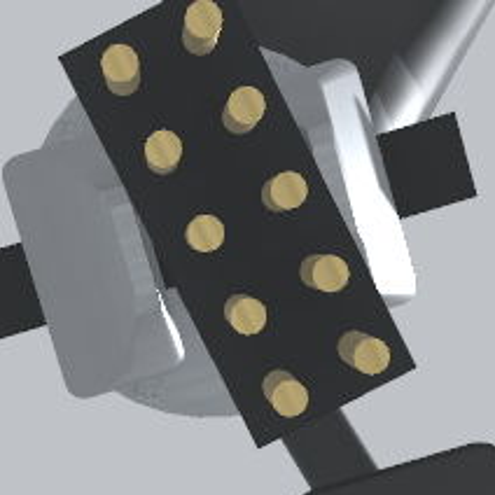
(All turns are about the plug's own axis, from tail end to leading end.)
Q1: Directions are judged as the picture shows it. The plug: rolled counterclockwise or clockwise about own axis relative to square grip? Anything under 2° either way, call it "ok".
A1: counterclockwise

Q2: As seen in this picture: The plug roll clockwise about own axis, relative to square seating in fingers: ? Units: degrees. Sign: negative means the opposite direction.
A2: -10.7
